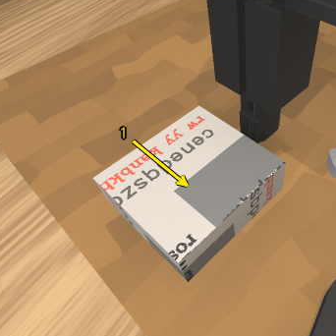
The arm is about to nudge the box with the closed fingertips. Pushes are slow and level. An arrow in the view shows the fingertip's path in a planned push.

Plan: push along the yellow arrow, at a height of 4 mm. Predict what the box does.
It slides along with almost no turn.
